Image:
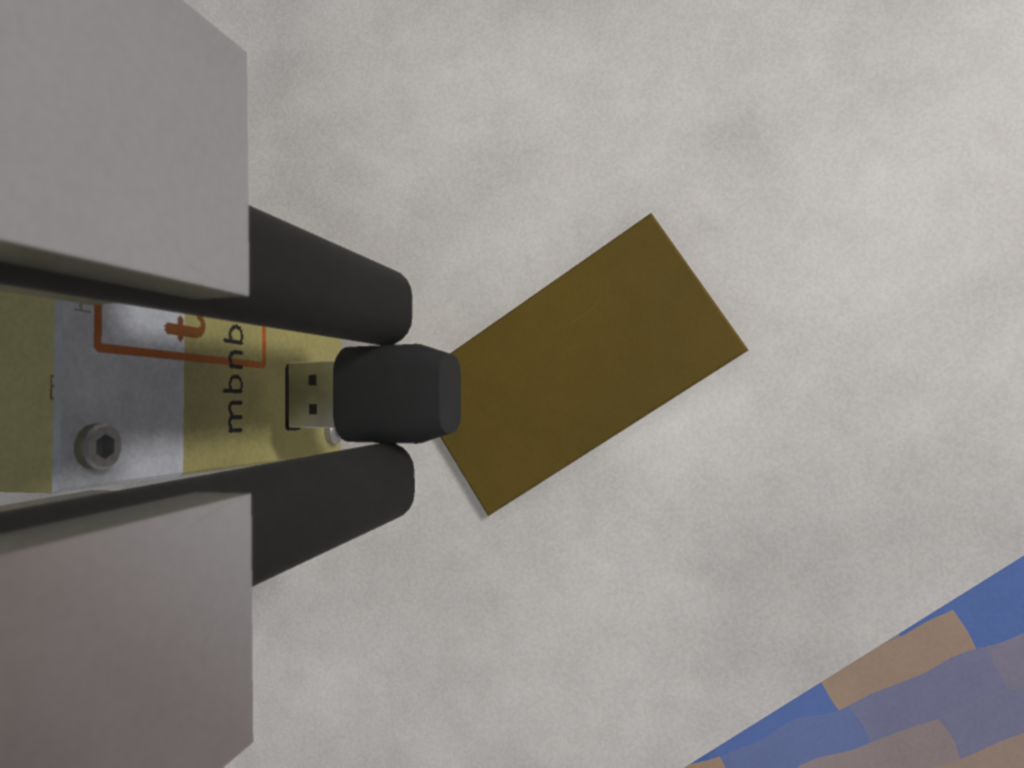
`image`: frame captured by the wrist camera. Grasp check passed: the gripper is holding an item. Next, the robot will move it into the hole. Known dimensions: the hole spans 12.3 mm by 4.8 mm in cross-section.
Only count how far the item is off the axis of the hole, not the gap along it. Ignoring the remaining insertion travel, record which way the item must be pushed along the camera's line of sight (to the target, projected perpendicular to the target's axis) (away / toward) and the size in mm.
Away, 10 mm
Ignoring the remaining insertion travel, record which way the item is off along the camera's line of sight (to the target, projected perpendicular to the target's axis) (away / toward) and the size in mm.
Toward, 10 mm
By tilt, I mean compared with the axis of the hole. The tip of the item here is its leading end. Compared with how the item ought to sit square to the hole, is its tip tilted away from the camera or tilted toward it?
Away from the camera
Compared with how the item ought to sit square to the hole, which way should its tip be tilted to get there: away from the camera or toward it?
Toward it
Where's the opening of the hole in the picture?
[293, 397]
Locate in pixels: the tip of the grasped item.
[296, 394]
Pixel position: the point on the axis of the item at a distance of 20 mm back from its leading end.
[386, 393]
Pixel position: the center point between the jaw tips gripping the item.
[390, 393]
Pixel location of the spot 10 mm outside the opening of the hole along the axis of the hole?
[338, 396]
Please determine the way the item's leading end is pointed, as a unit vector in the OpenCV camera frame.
[-0.92, 0.01, 0.39]
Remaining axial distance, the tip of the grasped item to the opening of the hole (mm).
7 mm
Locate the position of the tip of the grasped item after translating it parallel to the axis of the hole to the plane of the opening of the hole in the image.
[264, 395]
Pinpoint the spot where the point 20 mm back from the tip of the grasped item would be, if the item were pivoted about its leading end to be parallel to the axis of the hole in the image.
[396, 393]
